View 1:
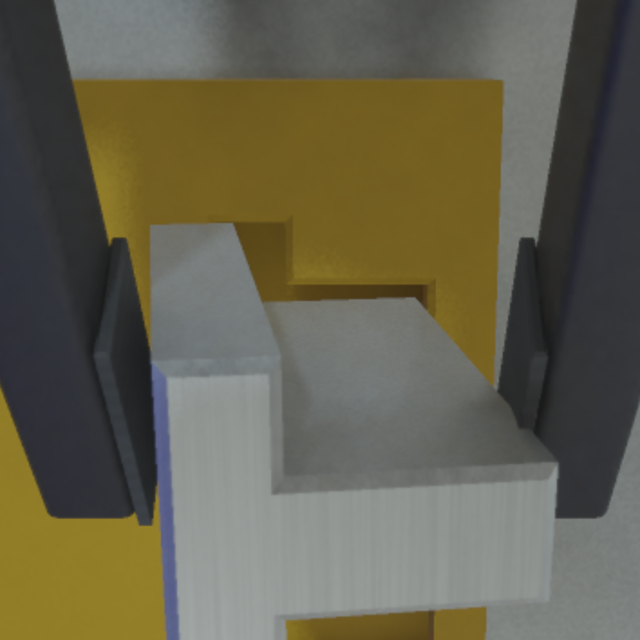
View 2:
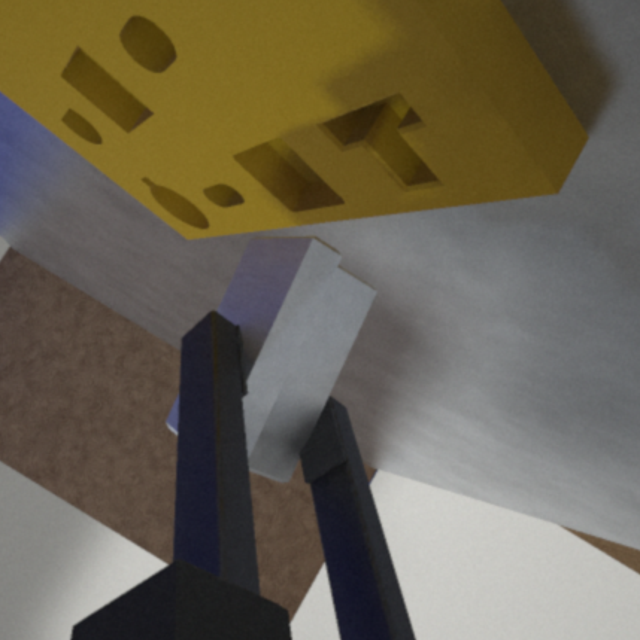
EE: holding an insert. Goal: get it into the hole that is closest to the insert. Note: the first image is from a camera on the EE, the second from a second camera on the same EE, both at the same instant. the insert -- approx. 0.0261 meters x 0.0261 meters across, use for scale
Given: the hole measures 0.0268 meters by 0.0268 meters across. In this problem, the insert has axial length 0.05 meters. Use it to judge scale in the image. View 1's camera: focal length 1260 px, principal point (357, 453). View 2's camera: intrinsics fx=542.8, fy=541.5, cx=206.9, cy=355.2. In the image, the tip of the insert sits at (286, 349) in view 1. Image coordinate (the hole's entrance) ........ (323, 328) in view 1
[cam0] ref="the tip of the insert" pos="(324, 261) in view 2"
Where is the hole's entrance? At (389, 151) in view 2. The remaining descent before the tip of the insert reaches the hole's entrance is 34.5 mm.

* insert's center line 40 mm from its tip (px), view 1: (343, 495)
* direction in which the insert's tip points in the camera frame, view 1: [-0.15, -0.34, 0.93]
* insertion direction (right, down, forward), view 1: [0.00, -0.29, 0.96]
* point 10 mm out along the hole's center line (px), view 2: (369, 184)
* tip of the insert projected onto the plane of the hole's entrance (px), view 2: (397, 139)
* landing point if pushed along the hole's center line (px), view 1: (301, 290)
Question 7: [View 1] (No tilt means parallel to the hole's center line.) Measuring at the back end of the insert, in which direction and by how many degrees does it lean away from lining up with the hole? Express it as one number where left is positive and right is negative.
-9°
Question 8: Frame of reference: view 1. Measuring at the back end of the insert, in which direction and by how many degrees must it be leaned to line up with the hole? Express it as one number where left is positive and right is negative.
+9°
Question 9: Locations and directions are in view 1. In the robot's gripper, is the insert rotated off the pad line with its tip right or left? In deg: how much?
left, 9 degrees
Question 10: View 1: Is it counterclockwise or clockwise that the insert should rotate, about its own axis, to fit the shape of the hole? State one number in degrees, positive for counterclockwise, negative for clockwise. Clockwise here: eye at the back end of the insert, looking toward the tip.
0
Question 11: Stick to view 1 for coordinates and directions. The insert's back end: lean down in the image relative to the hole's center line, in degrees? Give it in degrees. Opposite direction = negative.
3
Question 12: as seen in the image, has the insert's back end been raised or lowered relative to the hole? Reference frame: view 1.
it's been lowered.
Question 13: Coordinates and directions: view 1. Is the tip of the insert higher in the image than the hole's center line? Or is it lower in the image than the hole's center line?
higher
